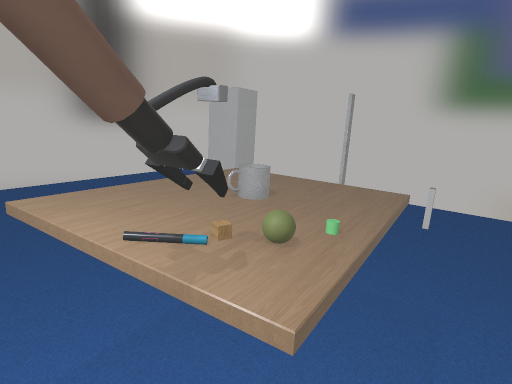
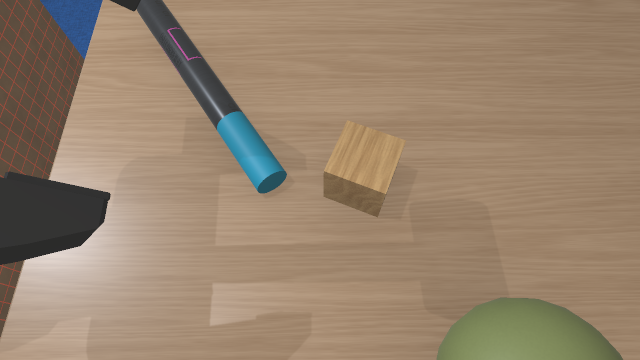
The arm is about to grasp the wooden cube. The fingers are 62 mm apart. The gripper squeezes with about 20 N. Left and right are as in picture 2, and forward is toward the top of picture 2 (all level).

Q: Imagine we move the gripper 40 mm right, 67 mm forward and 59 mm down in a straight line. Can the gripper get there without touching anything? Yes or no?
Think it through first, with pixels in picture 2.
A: Path of the gripper's tip: (125, 86) to (302, 49)
Height above the table: 103 mm to 44 mm
Nothing is in the way.
Answer: Yes
